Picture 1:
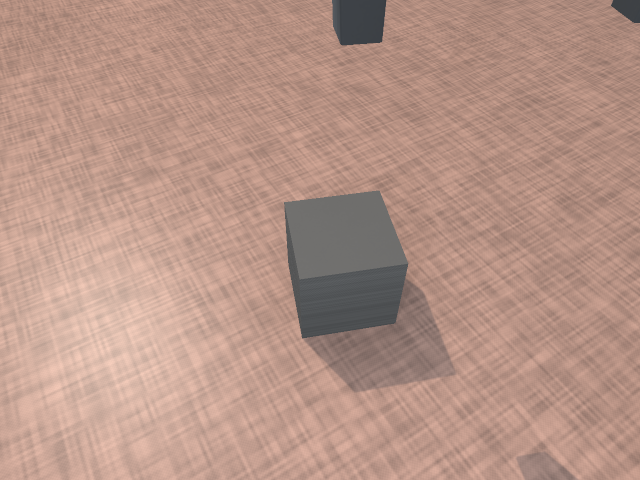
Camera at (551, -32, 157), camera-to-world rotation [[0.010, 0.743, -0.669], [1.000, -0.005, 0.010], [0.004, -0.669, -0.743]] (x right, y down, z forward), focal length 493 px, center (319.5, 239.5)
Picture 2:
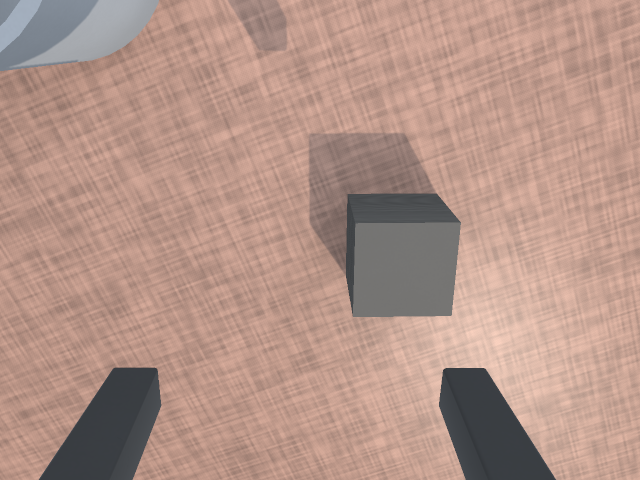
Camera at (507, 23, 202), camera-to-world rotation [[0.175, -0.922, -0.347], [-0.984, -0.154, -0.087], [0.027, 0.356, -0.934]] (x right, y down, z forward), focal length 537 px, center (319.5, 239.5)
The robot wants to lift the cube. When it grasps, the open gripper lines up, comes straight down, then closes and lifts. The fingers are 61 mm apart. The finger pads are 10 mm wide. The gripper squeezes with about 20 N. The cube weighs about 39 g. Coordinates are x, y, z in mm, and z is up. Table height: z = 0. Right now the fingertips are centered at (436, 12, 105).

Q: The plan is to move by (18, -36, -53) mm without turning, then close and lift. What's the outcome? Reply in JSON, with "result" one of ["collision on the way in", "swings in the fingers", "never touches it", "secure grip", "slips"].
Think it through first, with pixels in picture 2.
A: Open fingertips: (327, 247) and (526, 249)
Their height above the table: 51 mm
Way in: clear.
Between the pads: nothing. They close 16 mm short of it.
Answer: {"result": "never touches it"}

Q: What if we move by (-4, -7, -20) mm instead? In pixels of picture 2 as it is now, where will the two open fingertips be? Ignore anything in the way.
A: (204, 353) and (443, 354)

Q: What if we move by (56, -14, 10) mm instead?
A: (251, 155) and (617, 160)

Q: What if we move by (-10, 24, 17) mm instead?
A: (6, 470) and (330, 469)
